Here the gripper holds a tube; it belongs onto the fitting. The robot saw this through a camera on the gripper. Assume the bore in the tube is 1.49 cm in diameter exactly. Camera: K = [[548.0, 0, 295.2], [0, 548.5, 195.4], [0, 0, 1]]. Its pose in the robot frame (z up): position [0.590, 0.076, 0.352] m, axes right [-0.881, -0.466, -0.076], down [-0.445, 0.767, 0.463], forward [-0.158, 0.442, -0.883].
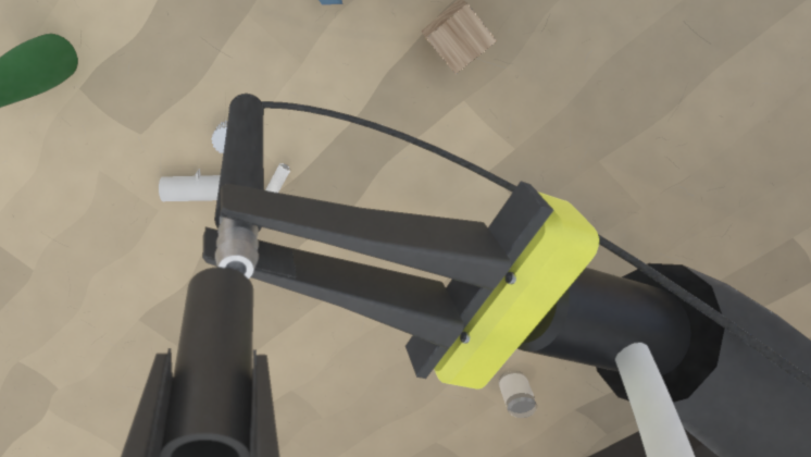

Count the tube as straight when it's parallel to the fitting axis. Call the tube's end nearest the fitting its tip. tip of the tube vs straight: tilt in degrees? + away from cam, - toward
-3°
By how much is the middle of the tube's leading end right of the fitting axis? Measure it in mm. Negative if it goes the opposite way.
-4.0
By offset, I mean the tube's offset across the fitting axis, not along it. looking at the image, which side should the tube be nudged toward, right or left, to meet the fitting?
right
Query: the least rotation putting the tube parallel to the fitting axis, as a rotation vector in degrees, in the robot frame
[3, 1, 0]
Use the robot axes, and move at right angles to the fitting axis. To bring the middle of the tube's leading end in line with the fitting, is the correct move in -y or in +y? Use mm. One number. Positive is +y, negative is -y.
+4.8
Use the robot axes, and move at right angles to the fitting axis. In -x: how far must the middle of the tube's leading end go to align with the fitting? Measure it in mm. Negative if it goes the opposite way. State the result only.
+6.1
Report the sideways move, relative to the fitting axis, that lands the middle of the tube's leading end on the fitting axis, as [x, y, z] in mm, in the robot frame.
[-6.1, 4.8, -0.9]
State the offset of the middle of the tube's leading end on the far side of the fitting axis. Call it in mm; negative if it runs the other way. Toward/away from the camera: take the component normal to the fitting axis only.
-6.6
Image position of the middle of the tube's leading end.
(220,290)
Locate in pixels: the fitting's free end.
(235,269)
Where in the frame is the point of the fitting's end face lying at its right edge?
(253,270)
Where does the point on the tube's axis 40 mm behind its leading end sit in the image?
(209,413)
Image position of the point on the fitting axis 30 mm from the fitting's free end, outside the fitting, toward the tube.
(231,337)
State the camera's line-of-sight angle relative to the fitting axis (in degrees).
39°
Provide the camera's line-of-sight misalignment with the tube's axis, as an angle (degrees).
44°
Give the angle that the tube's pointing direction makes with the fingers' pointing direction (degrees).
4°
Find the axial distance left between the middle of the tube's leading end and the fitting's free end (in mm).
18.5 mm
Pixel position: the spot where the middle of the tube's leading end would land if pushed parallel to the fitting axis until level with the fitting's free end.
(224,252)
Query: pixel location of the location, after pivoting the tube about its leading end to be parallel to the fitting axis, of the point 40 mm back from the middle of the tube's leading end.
(209,407)
